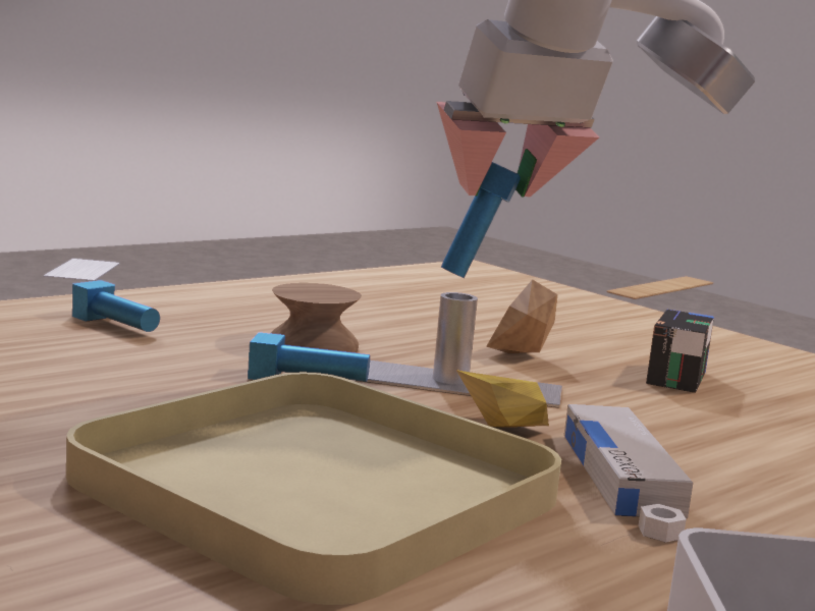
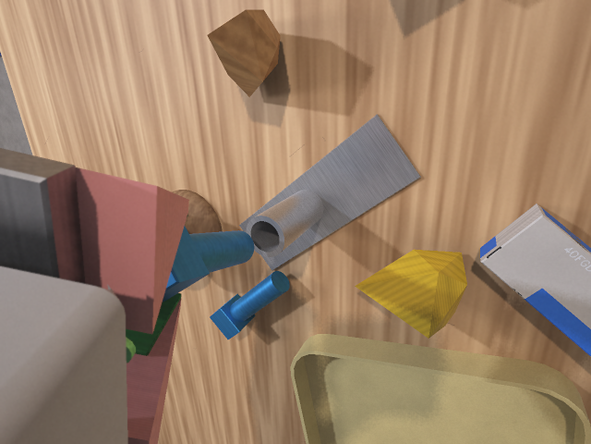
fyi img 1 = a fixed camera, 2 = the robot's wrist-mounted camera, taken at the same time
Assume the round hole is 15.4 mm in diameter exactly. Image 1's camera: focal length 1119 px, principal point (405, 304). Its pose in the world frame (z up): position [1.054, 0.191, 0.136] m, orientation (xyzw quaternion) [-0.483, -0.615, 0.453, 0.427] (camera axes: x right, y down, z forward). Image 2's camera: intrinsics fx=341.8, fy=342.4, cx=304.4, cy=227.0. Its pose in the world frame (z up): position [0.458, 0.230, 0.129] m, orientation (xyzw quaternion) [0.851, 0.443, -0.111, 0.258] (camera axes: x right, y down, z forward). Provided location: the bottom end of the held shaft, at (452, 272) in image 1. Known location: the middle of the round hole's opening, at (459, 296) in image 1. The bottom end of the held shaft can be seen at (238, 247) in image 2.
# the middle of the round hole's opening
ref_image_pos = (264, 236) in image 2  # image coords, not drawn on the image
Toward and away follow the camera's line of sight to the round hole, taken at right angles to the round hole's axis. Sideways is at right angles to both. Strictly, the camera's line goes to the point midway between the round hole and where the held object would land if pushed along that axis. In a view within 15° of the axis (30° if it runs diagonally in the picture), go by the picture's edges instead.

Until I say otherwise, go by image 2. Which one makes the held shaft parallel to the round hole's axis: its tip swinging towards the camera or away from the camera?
towards
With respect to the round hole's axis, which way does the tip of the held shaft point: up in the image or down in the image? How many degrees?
10° down
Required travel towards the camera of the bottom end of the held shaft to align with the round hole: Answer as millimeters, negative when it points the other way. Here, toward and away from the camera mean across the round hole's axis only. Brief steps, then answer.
Image 2: tip at (238, 247), round hole at (264, 236)
Image 1: tip at (452, 272), round hole at (459, 296)
Let g be the gap along the axis, d the offset away from image 2's camera, and s the offset downward in image 2
s ≈ -2.8 mm
In image 2 it looks 11.8 mm out along the axis: 0.63 g + 0.78 d + 0.01 s = 11.8
In image 1 it looks 12.7 mm out along the axis: 0.98 g + 0.03 d - 0.21 s = 12.7
Solving: g = 12.2 mm, d = 5.3 mm
=> 5.3
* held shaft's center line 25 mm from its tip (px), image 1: (472, 231)
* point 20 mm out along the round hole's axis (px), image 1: (462, 260)
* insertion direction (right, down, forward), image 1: [-0.09, 0.97, 0.22]
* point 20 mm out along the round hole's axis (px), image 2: (239, 254)
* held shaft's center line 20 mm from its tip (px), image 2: (215, 251)
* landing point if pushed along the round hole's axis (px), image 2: (254, 236)
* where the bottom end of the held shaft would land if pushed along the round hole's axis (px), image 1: (450, 294)
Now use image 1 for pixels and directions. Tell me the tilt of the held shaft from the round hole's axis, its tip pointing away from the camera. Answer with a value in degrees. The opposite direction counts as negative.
-8
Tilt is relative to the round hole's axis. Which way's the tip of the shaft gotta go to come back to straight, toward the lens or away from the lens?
Away
